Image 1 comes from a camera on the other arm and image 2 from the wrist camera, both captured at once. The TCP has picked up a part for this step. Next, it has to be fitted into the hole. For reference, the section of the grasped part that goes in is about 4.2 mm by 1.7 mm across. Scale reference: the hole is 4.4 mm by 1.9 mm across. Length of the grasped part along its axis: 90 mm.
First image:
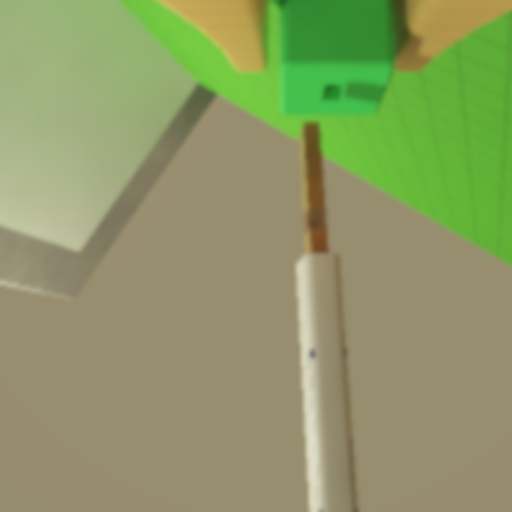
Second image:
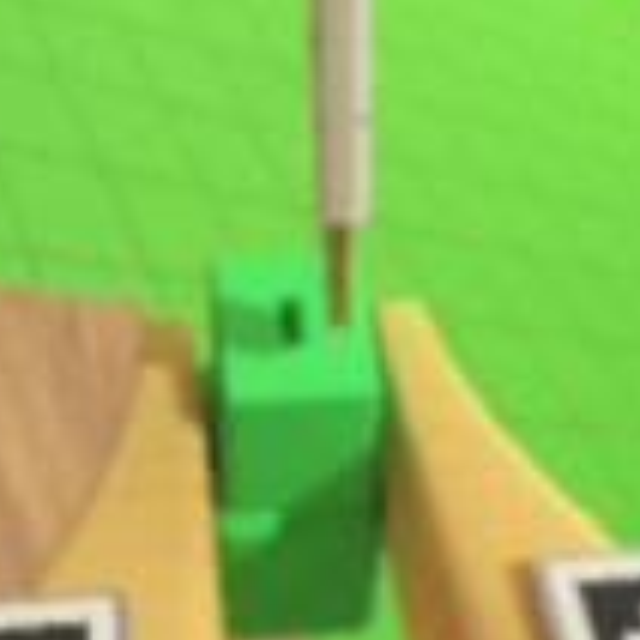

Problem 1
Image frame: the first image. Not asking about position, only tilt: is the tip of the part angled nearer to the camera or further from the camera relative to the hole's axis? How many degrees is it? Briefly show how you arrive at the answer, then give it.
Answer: Tip at [308, 127]
30 mm back along its center line: [328, 441]
If it were straight, that would be at [312, 443]
The difference has a component of 0.8 px further from the camera
At about 1.38 px/mm, that's 0.8 / 1.38 = 0.6 mm
Its rear end leans asin(0.6 / 30) = 1° that way, so its tip points nearer to the camera
Final answer: 1° nearer

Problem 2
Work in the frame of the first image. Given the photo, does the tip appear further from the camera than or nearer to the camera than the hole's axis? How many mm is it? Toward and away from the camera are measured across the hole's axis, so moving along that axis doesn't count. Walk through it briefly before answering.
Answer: The first image: tip at [308, 127], hole at [333, 93]
The second image: tip at [337, 307], hole at [290, 320]
Let g be the gap along the axis, d the offset away from the first image's camera, and s the offset to the right in the first image
s ≈ -2.6 mm
In the first image it looks 3.4 mm out along the axis: 0.92 g + 0.38 d + 0.01 s = 3.4
In the second image it looks 1.1 mm out along the axis: 0.63 g + 0.76 d - 0.17 s = 1.1
Solving: g = 5.1 mm, d = -3.4 mm
Final answer: 3.4 mm nearer

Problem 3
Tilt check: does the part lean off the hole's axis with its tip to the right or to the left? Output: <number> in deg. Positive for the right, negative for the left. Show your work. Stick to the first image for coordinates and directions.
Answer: Tip at [308, 127]
30 mm back along its center line: [328, 441]
If it were straight, that would be at [312, 443]
The difference has a component of 16.1 px to the right
At about 11.09 px/mm, that's 16.1 / 11.09 = 1.5 mm
Its rear end leans asin(1.5 / 30) = 3° that way, so its tip points to the left
Final answer: -3

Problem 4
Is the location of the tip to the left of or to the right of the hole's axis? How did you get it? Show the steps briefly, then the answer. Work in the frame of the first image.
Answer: Tip at [308, 127], hole at [333, 93]
Gap along the axis ≈ 5.1 mm
Pushed straight in, it lands at [308, 81]
Its miss has a component of 24.7 px to the left
Scale that way ≈ 9.44 px/mm
Offset = 24.7 / 9.44 = 2.6 mm
Final answer: Left

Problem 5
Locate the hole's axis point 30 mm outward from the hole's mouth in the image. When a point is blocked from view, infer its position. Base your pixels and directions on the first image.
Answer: [339, 382]

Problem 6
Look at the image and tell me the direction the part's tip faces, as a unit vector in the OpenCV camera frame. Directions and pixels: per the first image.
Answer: [-0.05, -0.97, 0.24]

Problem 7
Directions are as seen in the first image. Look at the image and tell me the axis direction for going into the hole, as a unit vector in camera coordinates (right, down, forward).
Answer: [0.00, -0.97, 0.26]

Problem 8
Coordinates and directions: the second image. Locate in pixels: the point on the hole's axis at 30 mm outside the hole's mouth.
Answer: [302, 19]

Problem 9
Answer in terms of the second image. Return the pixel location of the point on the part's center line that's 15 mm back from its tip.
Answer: [335, 159]

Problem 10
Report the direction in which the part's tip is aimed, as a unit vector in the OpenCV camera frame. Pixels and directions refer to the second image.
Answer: [0.06, 0.80, 0.60]

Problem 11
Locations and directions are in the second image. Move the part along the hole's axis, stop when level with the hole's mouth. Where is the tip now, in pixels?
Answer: [334, 351]

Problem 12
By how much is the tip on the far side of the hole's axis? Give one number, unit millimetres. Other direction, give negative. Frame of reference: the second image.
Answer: -2.6

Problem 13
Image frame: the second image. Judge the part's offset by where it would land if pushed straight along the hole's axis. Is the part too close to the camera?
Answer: Yes.

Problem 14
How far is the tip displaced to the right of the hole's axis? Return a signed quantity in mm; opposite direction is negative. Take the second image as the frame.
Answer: 3.4

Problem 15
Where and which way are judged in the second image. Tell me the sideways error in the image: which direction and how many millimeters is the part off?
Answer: Right, 3.4 mm
